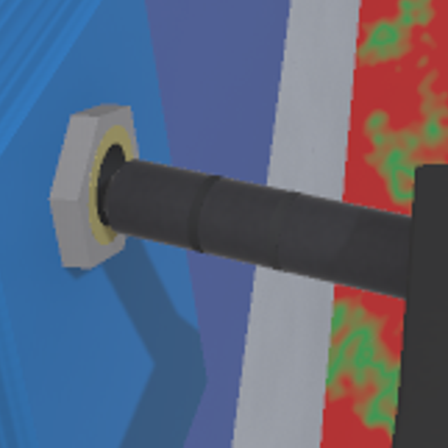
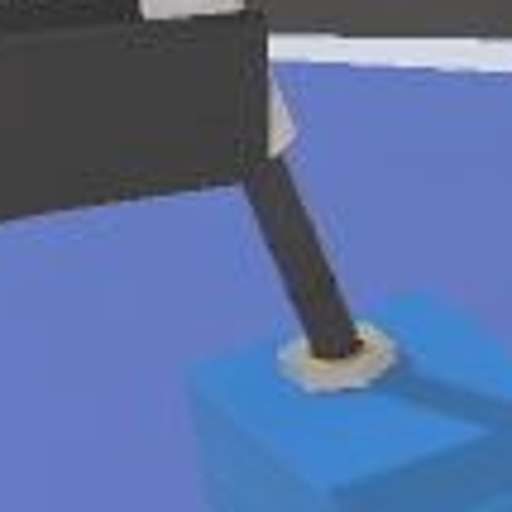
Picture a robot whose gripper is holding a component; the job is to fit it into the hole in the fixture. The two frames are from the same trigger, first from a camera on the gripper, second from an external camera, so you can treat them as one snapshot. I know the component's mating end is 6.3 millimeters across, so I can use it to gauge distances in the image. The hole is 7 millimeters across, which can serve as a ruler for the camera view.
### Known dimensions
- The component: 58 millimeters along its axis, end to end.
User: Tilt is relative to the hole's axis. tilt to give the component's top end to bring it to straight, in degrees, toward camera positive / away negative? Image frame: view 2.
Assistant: -4°

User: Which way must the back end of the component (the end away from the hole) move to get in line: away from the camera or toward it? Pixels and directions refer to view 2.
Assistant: Away from the camera

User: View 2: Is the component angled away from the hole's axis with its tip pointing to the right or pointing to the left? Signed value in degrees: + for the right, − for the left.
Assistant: 12

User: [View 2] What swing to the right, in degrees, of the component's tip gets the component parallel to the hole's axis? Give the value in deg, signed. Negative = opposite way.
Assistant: -12

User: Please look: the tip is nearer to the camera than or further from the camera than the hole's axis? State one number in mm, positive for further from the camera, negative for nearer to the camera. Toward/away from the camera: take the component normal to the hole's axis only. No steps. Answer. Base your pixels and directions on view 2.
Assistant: -0.9

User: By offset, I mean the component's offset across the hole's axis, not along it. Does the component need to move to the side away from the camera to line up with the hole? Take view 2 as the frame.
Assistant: Yes
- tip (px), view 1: [119, 193]
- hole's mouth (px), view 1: [111, 184]
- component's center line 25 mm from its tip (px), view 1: [377, 250]
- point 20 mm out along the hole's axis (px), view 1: [332, 197]
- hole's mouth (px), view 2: [335, 347]
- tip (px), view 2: [336, 345]
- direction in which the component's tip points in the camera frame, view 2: [0.28, 0.80, 0.53]
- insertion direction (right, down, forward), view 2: [0.08, 0.88, 0.46]
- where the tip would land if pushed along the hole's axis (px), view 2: [337, 350]
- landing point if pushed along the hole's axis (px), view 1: [112, 193]
